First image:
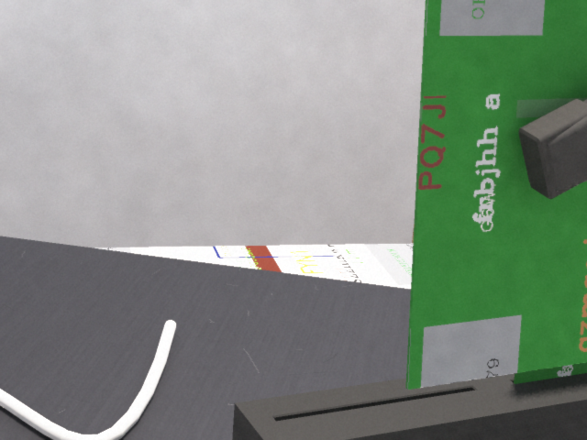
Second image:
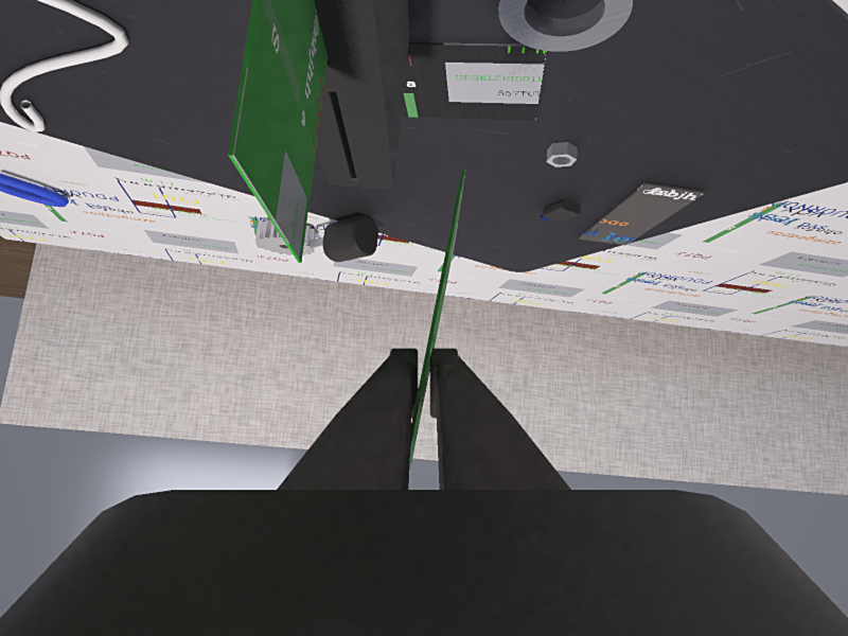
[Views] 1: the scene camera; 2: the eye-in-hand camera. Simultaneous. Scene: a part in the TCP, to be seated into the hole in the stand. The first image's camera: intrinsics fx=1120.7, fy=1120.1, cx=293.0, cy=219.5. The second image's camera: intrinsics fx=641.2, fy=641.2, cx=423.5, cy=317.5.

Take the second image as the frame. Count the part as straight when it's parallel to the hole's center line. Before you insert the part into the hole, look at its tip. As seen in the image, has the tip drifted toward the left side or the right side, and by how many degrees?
The right side, 6 degrees
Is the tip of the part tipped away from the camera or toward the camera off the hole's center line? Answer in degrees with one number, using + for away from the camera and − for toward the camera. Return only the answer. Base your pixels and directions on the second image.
-1
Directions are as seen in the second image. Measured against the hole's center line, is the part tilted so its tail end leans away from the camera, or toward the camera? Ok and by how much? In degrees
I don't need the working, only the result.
Away, 1°
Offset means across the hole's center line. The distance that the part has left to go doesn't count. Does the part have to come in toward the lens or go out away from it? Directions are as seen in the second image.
out
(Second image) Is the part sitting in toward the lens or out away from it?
in
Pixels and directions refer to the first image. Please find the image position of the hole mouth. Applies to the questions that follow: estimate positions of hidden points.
[378, 402]
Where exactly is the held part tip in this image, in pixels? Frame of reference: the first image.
[517, 372]
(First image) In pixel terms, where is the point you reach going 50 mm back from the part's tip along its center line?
[534, 140]
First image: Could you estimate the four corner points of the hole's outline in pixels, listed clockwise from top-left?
[275, 416], [470, 386], [474, 389], [278, 420]
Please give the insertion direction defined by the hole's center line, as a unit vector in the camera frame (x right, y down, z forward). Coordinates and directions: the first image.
[-0.07, 0.94, 0.32]
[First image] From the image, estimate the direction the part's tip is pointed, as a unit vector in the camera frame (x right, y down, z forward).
[-0.03, 0.97, 0.22]
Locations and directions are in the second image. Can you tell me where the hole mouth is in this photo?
[344, 141]
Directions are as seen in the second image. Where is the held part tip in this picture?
[458, 210]
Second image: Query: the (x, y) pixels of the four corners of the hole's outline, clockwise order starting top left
[329, 93], [336, 93], [356, 179], [351, 178]
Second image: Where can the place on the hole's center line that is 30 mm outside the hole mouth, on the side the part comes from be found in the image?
[333, 233]
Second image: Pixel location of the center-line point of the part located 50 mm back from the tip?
[423, 383]
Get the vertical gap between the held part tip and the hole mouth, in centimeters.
2.4 cm
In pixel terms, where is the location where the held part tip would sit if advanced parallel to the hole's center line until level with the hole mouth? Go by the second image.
[464, 132]
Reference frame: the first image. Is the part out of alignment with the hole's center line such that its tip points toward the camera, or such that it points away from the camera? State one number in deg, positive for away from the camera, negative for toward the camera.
-5
